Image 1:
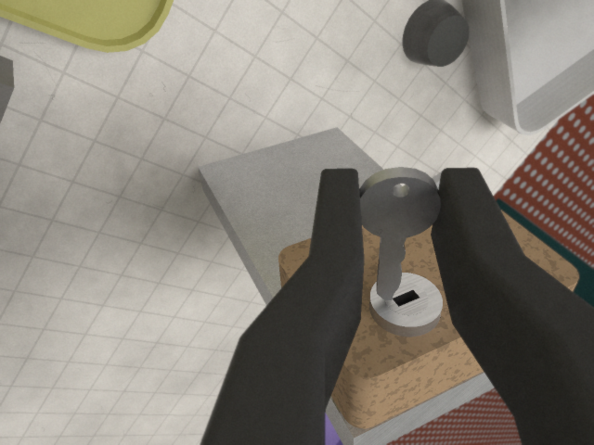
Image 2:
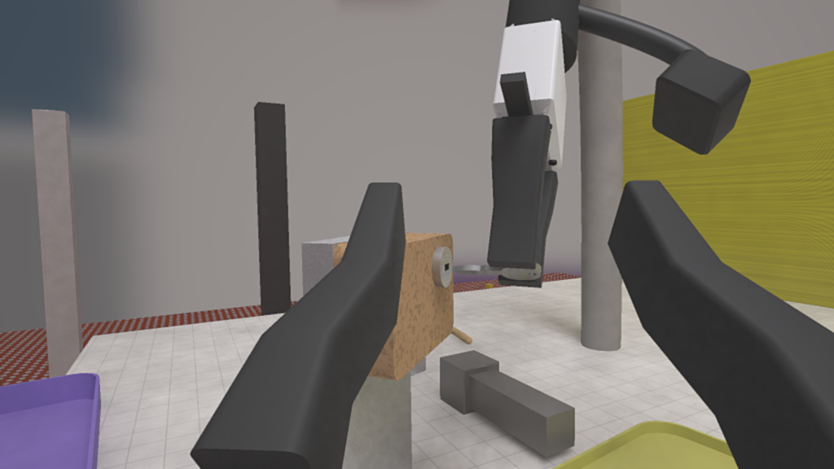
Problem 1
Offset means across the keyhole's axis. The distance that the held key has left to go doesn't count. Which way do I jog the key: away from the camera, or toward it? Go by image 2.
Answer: toward
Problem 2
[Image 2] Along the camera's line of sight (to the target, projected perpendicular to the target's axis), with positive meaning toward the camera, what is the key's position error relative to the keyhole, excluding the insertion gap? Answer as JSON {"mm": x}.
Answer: {"mm": -5.5}
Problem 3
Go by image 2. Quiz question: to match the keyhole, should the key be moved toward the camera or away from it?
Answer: Toward it
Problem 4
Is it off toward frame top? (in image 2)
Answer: No
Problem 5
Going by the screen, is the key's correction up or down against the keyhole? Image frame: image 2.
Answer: The correction is up on the screen.
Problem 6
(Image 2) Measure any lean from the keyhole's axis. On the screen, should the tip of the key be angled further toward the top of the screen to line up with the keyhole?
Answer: Yes
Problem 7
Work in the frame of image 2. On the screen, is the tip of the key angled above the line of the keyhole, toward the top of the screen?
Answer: No
